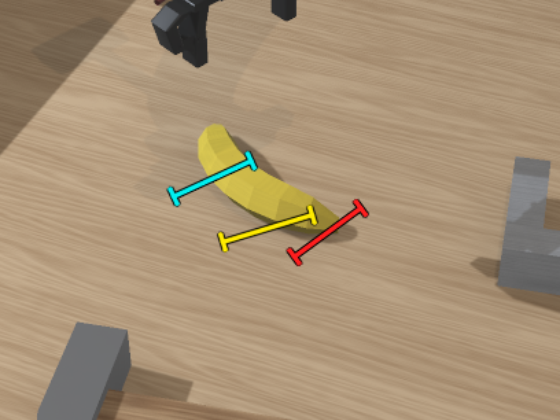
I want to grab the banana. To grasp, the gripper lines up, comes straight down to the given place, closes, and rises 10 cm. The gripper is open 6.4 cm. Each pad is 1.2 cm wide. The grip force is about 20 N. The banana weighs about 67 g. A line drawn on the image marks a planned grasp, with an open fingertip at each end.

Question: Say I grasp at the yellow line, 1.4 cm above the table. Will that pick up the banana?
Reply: No
